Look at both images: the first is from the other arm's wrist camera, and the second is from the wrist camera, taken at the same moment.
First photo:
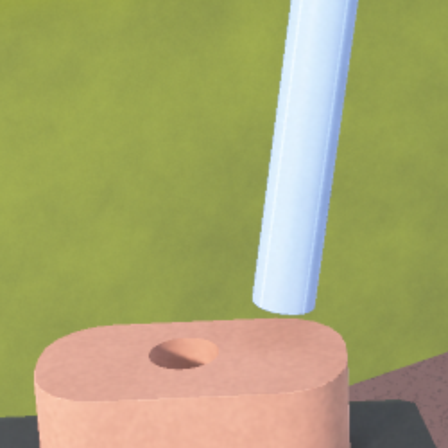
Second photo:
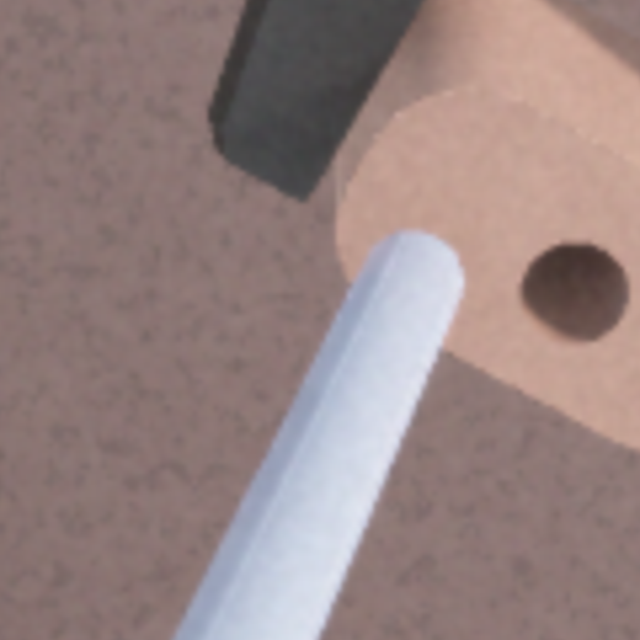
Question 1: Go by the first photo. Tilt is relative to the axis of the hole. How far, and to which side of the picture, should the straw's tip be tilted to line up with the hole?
10° to the right

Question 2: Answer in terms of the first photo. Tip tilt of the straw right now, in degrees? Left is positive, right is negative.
+10°

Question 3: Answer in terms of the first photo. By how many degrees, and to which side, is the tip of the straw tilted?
10° to the left

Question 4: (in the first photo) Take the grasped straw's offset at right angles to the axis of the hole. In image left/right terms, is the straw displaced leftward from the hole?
No

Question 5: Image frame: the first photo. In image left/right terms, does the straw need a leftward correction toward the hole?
Yes

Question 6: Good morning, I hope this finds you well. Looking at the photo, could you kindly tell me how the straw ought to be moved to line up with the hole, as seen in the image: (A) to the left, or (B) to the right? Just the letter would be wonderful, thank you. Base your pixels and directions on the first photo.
A

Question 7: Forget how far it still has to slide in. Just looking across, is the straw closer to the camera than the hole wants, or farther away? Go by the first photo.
farther away

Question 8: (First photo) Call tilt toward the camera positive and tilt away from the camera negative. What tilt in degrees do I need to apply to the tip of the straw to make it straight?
-3°

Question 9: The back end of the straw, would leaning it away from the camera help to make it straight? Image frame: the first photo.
No

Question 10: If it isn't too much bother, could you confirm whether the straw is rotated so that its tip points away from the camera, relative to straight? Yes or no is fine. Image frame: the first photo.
No
